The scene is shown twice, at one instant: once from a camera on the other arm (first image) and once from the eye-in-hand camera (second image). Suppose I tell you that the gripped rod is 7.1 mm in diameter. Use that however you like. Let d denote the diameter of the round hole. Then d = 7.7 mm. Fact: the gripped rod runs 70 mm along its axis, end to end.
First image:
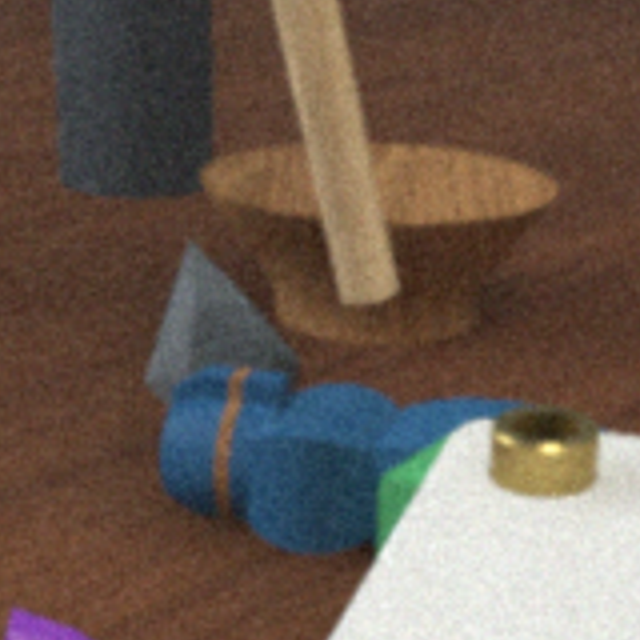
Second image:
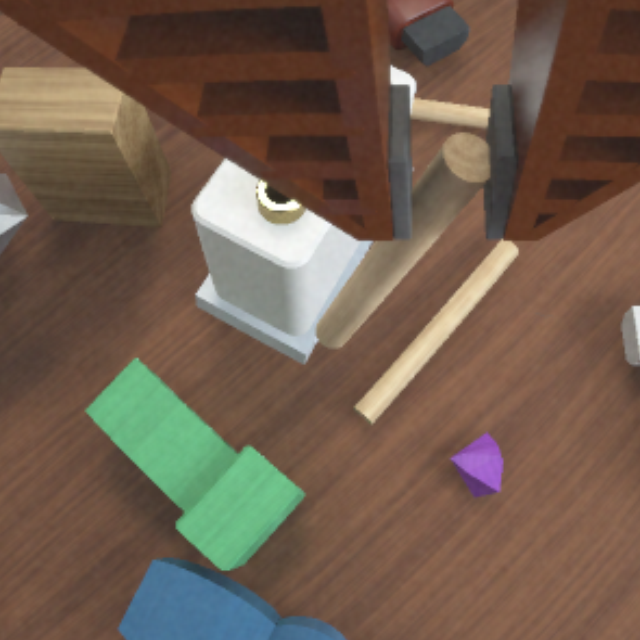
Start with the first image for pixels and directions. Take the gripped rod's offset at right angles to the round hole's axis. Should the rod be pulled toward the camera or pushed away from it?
pulled

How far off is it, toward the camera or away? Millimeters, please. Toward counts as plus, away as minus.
-31 mm

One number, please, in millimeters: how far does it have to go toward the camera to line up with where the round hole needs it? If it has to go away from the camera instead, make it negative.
+31 mm

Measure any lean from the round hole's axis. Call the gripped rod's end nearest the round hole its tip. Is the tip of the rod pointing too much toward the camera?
No

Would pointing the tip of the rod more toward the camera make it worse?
No

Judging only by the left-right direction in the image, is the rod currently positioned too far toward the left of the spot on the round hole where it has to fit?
Yes

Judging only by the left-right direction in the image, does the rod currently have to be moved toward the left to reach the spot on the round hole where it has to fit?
No

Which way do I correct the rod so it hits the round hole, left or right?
right

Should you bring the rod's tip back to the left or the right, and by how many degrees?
The left, 12.3°

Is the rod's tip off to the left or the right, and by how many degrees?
The right, 12.3°
